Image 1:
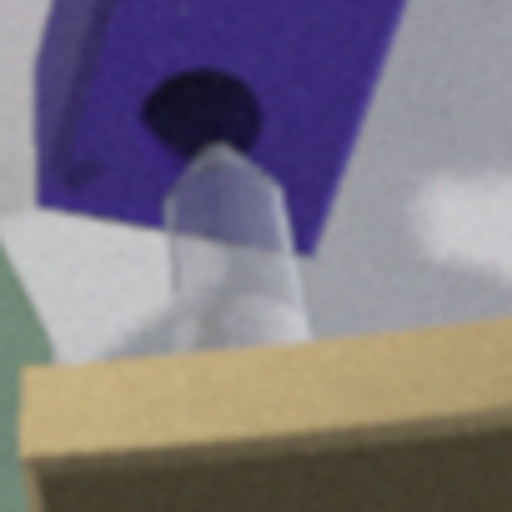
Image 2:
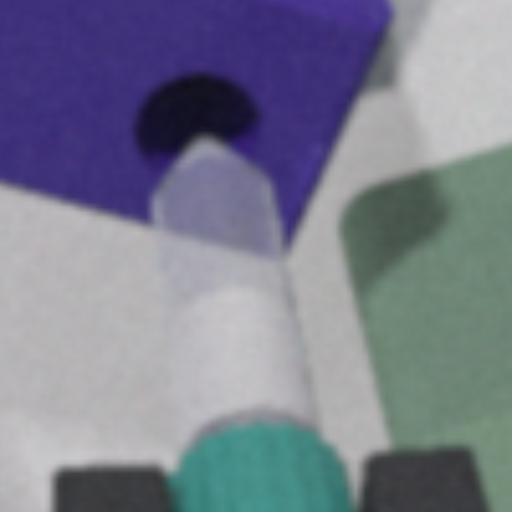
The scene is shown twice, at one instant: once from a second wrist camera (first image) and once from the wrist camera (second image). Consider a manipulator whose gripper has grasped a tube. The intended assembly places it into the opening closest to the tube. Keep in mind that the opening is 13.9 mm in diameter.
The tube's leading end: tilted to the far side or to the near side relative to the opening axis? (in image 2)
Near side
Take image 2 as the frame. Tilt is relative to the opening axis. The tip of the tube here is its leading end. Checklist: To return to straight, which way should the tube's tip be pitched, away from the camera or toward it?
The tip should be pitched 2° away from the camera.
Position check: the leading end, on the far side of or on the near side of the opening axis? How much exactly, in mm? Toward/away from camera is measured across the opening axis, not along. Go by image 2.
Near side, 1 mm
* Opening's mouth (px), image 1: (199, 123)
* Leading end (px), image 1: (216, 156)
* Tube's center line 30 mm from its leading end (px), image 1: (240, 327)
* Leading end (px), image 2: (205, 151)
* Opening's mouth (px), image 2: (198, 129)
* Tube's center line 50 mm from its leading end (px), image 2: (253, 466)
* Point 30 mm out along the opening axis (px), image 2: (218, 283)
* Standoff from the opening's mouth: 7 mm
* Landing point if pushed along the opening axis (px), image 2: (200, 120)
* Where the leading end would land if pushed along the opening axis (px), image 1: (209, 124)
